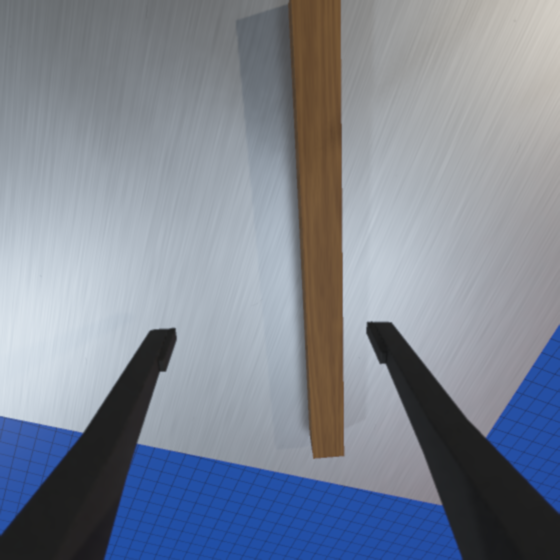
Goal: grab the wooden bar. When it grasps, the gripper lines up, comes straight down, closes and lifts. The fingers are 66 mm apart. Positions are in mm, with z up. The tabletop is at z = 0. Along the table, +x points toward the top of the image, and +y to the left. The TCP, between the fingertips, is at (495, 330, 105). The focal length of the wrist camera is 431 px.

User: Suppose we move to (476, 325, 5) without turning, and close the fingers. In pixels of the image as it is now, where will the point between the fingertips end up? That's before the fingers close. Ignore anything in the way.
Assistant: (275, 269)

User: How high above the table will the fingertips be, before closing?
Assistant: 5 mm

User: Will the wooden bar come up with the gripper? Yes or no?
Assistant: No
